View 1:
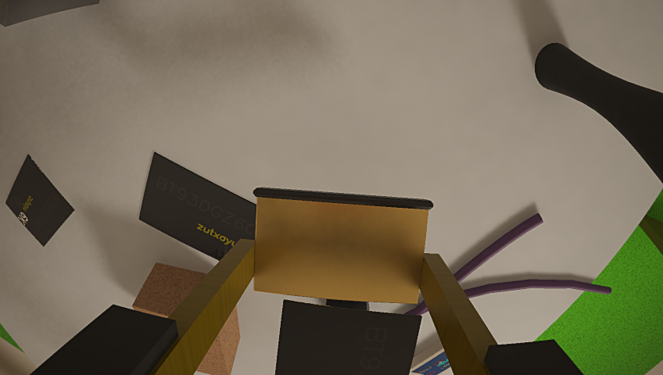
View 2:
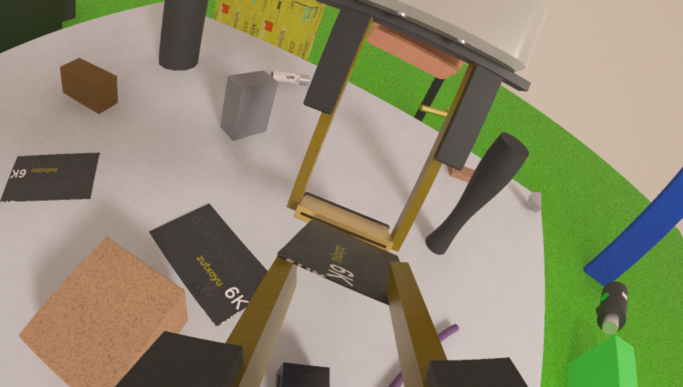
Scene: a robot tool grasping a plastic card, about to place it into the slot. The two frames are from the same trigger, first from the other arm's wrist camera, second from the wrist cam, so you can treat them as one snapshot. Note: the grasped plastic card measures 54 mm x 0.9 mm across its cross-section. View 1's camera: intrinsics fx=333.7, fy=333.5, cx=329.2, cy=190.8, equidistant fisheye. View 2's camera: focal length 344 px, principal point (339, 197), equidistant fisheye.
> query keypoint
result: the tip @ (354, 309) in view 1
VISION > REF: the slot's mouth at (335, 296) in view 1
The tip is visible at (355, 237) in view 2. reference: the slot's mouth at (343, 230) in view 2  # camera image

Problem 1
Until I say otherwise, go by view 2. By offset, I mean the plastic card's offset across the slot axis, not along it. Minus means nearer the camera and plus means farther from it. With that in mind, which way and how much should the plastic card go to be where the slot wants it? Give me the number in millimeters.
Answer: -3 mm
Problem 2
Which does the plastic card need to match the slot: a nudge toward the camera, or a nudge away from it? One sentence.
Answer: It needs a nudge toward the camera.
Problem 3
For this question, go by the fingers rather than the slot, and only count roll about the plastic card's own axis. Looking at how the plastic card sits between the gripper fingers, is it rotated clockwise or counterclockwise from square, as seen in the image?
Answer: Clockwise
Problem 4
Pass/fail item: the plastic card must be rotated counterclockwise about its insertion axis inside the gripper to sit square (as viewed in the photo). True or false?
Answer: True
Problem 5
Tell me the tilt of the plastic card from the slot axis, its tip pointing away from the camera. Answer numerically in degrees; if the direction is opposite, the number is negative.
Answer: 5.9
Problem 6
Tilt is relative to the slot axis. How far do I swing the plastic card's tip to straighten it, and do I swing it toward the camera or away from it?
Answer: 5.9°, toward the camera
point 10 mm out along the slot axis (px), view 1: (333, 319)
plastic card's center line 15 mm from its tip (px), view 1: (348, 344)
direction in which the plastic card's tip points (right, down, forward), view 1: [0.14, -0.99, 0.03]
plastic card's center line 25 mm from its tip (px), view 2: (354, 247)
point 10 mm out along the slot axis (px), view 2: (343, 235)
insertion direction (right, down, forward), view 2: [0.04, -0.18, 0.98]
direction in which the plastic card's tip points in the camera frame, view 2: [0.06, -0.08, 0.99]
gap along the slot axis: 5 mm
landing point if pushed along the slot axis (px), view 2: (355, 235)
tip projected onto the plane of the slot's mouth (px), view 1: (355, 297)
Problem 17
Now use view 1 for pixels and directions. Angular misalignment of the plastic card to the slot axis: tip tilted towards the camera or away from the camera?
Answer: away
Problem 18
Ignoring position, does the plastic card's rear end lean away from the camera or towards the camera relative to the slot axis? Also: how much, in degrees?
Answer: 5.0 degrees towards
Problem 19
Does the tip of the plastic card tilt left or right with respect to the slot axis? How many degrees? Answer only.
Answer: 3.5 degrees right
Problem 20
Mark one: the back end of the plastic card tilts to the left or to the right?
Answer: left
